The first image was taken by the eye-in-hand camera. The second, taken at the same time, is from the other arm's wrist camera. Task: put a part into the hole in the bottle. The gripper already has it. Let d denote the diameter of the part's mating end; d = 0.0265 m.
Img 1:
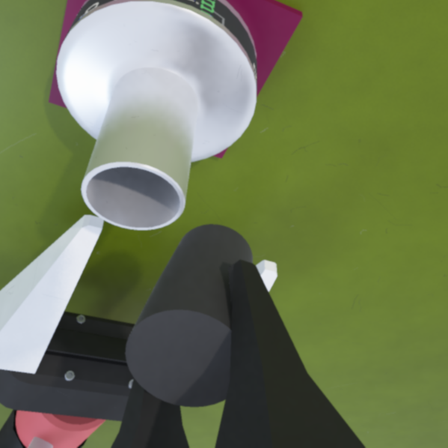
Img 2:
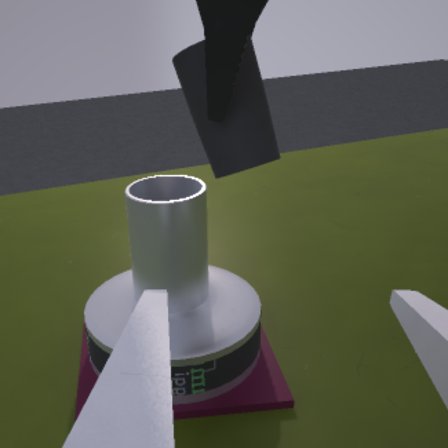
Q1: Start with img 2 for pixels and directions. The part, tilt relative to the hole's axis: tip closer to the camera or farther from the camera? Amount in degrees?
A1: Closer, 19°
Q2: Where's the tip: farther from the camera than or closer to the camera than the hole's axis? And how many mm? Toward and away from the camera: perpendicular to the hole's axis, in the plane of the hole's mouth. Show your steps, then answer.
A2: Img 2: tip at [247, 168], hole at [165, 187]
Img 1: tip at [214, 258], hole at [133, 199]
Let g be the gap along the axis, d the offset away from img 2's camera, and s the offset to the right in img 2
s ≈ 29.6 mm
In img 2 it looks 5.0 mm out along the axis: 0.94 g + 0.34 d - 0.03 s = 5.0
In img 1 it looks 12.3 mm out along the axis: 0.77 g - 0.61 d + 0.16 s = 12.3
Solving: g = 7.4 mm, d = -3.1 mm
=> Closer, 3.1 mm
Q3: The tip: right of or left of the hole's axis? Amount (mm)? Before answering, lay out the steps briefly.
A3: Tip at [247, 168], hole at [165, 187]
Gap along the axis ≈ 7.3 mm
Pushed straight in, it lands at [247, 188]
Its miss has a component of 82.0 px right
Scale that way ≈ 2.77 px/mm
Offset = 82.0 / 2.77 = 29.6 mm
=> Right, 29.6 mm
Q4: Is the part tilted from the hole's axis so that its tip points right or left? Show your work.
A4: Tip at [247, 168]
20 mm back along its center line: [231, 113]
If it were straight, that would be at [248, 111]
The difference has a component of 16.3 px left
At about 2.95 px/mm, that's 16.3 / 2.95 = 5.5 mm
Its tail end leans asin(5.5 / 20) = 16° that way, so its tip points right
=> Right
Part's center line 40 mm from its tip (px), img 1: [189, 349]
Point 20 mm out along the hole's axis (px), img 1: [120, 256]
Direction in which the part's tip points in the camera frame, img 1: [0.09, -0.38, 0.92]
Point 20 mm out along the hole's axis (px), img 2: [162, 134]
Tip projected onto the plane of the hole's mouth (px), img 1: [216, 238]
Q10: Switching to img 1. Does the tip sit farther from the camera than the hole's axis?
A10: Yes
